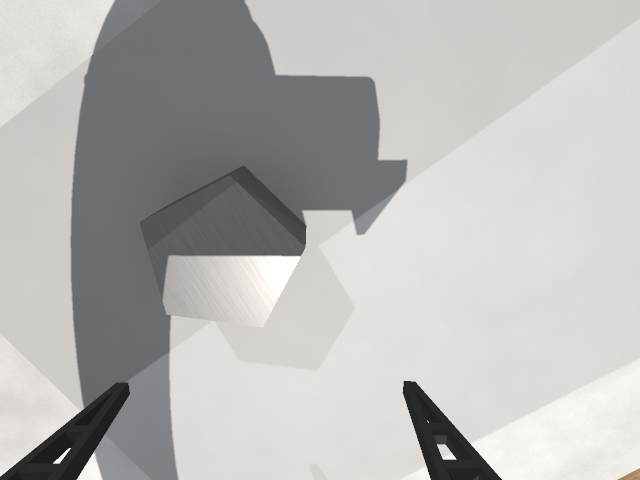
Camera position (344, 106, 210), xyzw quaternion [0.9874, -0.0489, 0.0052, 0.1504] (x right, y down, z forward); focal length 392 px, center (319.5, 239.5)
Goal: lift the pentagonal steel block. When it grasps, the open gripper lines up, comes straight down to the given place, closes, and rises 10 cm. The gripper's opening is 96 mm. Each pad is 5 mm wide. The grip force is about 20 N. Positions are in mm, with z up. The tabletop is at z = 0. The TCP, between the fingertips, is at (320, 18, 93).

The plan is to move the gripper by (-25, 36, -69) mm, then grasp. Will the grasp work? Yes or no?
Yes

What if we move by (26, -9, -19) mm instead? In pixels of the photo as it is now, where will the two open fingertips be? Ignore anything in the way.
(218, 369) and (455, 368)

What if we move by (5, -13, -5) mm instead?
(157, 406) and (414, 405)

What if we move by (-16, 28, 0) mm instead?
(60, 319) and (353, 319)

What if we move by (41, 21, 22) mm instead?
(223, 363) and (561, 362)

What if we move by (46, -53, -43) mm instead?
(286, 412) and (478, 410)

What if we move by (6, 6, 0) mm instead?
(141, 371) and (418, 370)

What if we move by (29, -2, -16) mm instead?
(221, 358) and (465, 357)
